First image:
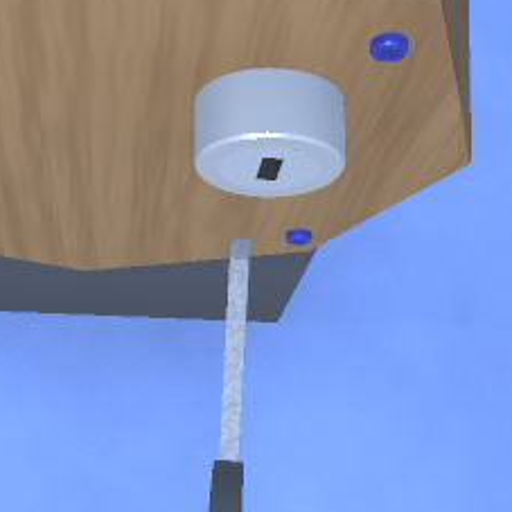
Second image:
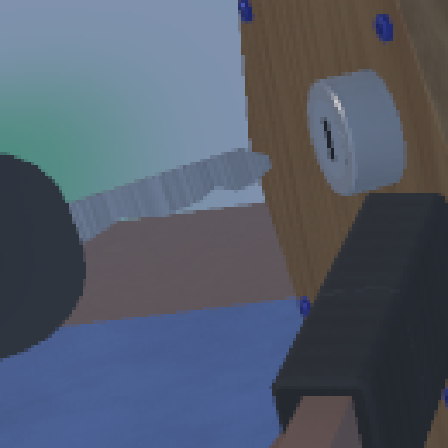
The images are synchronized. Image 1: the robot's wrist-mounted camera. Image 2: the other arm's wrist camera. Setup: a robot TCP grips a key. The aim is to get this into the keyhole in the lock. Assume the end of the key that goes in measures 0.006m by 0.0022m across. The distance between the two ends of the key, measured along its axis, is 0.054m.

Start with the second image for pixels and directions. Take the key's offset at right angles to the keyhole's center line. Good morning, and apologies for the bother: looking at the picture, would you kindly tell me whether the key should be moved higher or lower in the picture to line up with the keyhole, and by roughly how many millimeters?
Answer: Higher, by 0.9 mm
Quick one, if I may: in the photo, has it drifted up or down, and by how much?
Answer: Down, 0.9 mm
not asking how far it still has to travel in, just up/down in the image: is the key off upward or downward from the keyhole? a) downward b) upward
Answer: a
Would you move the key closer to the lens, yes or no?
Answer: Yes
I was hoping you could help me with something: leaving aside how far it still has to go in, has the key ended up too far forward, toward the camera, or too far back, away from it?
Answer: back
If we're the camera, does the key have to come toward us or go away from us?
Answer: toward us
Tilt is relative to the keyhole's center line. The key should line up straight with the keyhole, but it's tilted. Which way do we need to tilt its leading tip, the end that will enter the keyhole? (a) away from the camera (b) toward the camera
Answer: a
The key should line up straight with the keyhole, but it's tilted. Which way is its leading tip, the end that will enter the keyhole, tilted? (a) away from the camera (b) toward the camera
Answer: b
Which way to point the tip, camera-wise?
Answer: Away from the camera.
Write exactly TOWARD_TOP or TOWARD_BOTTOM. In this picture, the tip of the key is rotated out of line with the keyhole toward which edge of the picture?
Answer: TOWARD_TOP
